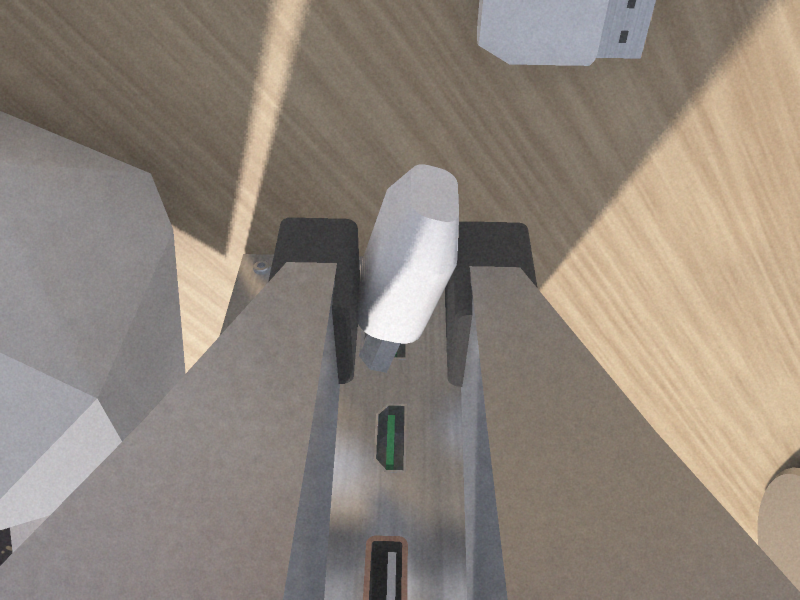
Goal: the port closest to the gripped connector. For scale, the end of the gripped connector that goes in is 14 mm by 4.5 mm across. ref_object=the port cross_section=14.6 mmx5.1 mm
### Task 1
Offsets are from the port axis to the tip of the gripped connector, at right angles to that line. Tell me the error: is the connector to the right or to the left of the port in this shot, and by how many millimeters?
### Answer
To the left, 3 millimeters

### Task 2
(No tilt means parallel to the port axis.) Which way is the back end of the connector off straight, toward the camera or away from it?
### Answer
Toward the camera, by 4.3°.

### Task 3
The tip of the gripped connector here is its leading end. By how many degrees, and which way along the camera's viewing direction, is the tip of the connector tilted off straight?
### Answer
4.3° away from the camera

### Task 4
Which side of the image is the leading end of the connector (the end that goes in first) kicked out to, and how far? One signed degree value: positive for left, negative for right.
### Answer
15.6°

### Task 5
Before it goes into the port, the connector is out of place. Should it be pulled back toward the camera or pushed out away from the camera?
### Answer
Pushed out

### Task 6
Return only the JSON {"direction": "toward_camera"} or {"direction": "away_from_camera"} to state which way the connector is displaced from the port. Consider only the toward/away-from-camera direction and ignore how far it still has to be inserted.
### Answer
{"direction": "toward_camera"}
